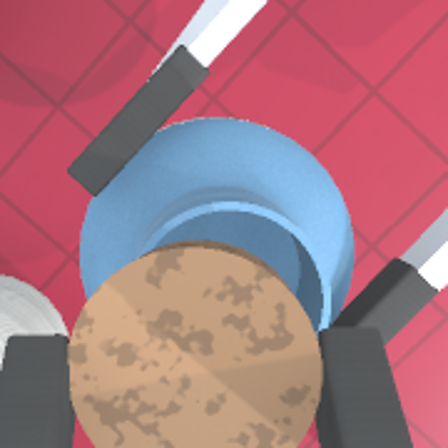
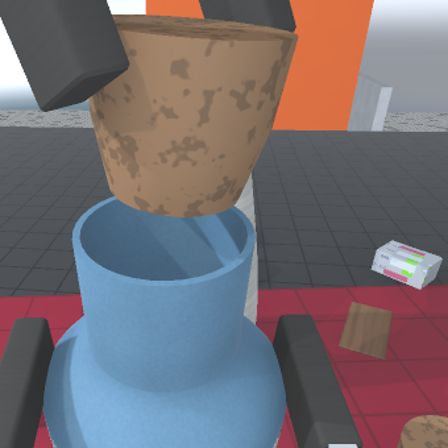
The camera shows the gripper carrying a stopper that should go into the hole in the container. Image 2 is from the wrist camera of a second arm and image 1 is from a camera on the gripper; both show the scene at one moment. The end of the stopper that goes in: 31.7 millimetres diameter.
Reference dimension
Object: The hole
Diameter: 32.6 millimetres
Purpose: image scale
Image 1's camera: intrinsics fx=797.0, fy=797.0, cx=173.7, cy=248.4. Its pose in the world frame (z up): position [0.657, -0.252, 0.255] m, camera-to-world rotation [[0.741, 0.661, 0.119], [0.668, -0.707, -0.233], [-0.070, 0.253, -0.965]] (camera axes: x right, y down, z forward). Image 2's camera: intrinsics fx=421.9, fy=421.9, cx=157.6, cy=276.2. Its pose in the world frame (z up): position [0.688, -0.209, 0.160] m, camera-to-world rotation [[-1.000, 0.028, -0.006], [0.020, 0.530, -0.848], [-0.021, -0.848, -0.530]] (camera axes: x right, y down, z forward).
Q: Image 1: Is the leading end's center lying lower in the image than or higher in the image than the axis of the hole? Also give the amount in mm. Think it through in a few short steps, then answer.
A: Leading end at (203, 323), hole at (228, 304)
Gap along the axis ≈ 6.9 mm
Pushed straight in, it lands at (202, 312)
Its miss has a component of 8.8 px toward the bottom of the picture
Scale that way ≈ 5.63 px/mm
Offset = 8.8 / 5.63 = 1.6 mm
Answer: 1.6 mm lower
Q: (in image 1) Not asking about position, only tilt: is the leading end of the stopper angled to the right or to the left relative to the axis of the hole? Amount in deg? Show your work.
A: Leading end at (203, 323)
20 mm back along its center line: (196, 358)
If it were straight, that would be at (208, 361)
The difference has a component of 12.0 px to the left
At about 7.17 px/mm, that's 12.0 / 7.17 = 1.7 mm
Its back end leans asin(1.7 / 20) = 5° that way, so its leading end points to the right
Answer: 5 deg right
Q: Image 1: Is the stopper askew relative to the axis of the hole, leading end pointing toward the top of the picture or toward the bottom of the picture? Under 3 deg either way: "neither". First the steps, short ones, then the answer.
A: Leading end at (203, 323)
20 mm back along its center line: (196, 358)
If it were straight, that would be at (208, 361)
The difference has a component of 2.6 px toward the top of the picture
At about 6.89 px/mm, that's 2.6 / 6.89 = 0.4 mm
Its back end leans asin(0.4 / 20) = 1° that way, so its leading end points toward the bottom of the picture
Answer: neither
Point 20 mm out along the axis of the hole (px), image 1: (237, 336)
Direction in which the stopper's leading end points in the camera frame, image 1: [0.09, -0.15, 0.98]
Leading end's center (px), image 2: (174, 186)
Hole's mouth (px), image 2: (163, 229)
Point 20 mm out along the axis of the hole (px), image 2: (163, 126)
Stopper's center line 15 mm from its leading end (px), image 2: (182, 105)
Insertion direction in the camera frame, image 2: [0.01, 0.79, 0.62]
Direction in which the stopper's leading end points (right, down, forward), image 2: [-0.06, 0.81, 0.58]
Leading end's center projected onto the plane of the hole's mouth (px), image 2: (174, 218)
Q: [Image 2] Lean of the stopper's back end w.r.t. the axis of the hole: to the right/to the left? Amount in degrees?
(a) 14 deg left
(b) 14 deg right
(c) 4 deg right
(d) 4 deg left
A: c
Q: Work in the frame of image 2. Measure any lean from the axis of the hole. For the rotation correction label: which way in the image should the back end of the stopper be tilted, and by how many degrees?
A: Left, 4°
